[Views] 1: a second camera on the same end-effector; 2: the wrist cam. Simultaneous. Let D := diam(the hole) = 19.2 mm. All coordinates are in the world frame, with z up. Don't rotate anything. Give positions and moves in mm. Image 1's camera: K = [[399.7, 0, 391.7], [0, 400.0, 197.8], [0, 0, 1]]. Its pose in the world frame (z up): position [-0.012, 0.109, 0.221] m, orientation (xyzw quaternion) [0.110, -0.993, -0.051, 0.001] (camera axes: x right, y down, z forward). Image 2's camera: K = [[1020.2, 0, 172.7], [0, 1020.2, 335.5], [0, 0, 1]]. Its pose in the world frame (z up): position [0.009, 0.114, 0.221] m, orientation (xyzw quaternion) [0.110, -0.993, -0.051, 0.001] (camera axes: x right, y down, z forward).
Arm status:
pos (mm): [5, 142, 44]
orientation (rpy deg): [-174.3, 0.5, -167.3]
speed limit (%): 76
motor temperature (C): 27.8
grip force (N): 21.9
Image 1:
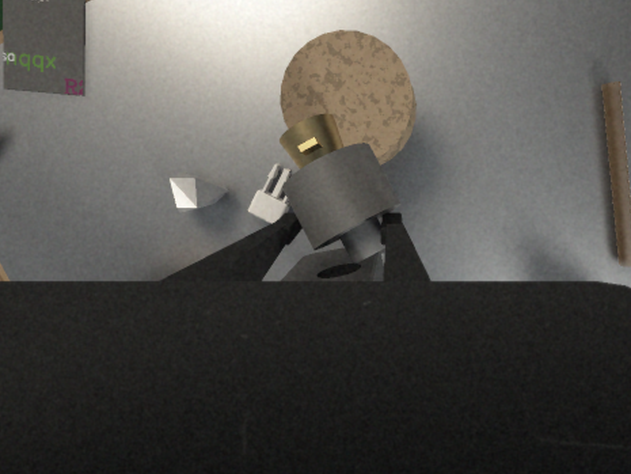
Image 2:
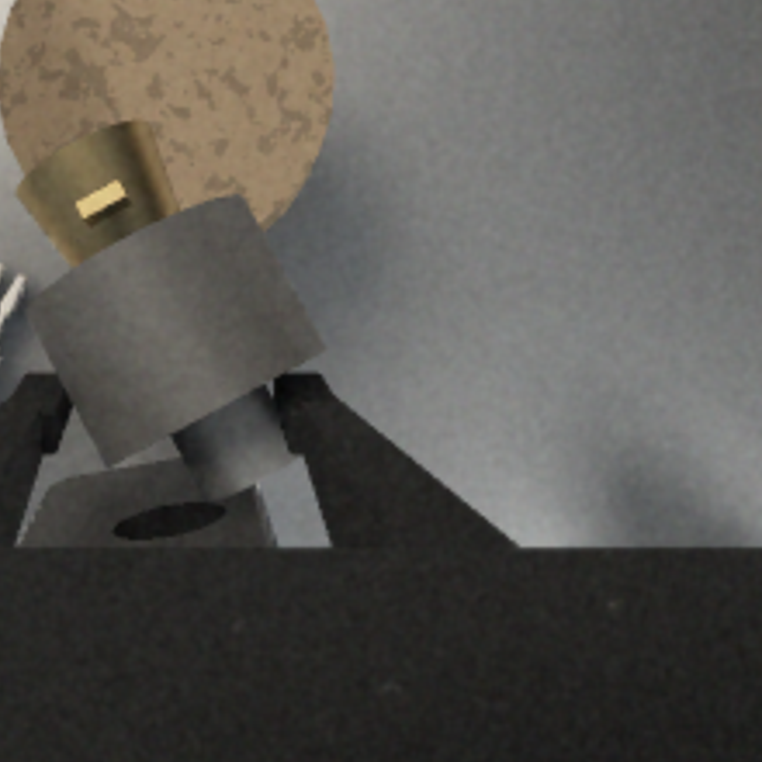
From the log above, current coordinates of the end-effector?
[5, 142, 44]
